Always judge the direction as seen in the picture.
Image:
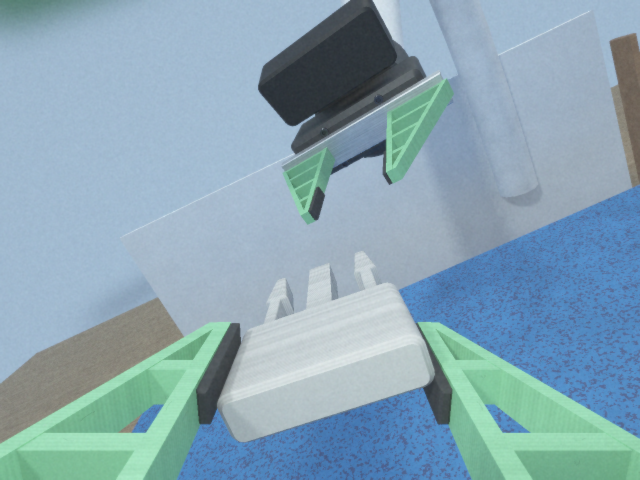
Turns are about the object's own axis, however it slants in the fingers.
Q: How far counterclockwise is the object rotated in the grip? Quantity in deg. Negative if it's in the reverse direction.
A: 20.0
